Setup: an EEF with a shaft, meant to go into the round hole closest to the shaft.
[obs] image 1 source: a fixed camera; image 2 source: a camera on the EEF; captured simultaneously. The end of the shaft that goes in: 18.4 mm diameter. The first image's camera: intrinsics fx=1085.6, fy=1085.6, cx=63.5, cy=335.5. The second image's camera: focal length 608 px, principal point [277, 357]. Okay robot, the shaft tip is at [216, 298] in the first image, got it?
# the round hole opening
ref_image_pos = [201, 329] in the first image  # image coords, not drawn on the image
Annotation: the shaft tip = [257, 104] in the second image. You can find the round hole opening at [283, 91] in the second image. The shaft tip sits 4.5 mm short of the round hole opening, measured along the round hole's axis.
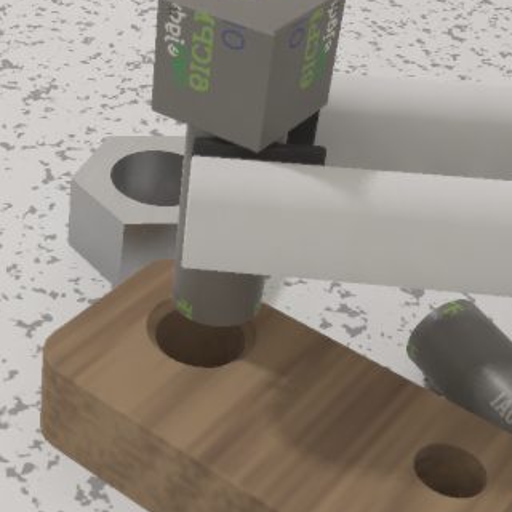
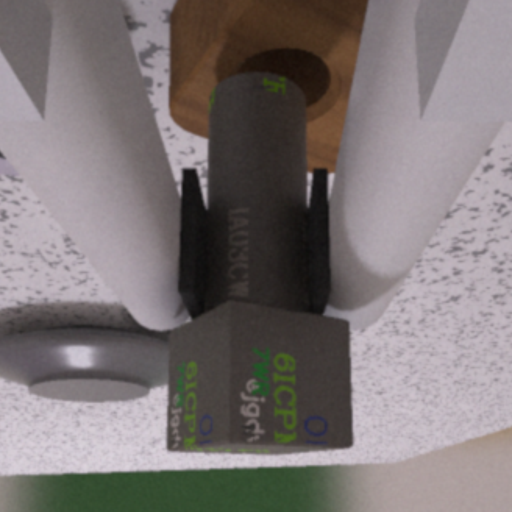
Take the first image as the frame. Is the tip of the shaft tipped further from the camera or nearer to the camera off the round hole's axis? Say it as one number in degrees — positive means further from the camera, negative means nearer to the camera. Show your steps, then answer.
Tip at [216, 298]
50 mm back along its center line: [243, 74]
If it were straight, that would be at [254, 80]
The difference has a component of 4.2 px further from the camera
At about 2.72 px/mm, that's 4.2 / 2.72 = 1.5 mm
Its rear end leans asin(1.5 / 50) = 2° that way, so its tip points nearer to the camera
Answer: -2

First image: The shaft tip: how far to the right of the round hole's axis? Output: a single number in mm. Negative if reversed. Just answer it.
2.0

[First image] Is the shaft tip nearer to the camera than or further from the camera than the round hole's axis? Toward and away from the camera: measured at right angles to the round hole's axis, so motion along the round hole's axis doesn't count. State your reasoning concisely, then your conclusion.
The first image: tip at [216, 298], round hole at [201, 329]
The second image: tip at [257, 104], round hole at [283, 91]
Let g be the gap along the axis, d the offset away from the first image's camera, and s the offset to the right in the first image
s ≈ 2.0 mm
In the first image it looks 6.8 mm out along the axis: 0.76 g + 0.65 d = 6.8
In the second image it looks -5.0 mm across the axis (right is positive): -0.99 d + 0.11 s = -5.0
Solving: g = 4.4 mm, d = 5.3 mm
Answer: Further
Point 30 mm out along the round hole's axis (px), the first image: [221, 209]
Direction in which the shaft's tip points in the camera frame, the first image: [-0.01, 0.77, 0.64]
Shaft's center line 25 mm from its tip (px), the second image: [257, 227]
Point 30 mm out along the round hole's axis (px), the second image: [290, 232]
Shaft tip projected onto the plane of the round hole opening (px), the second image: [256, 84]
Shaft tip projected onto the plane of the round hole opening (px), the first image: [213, 315]
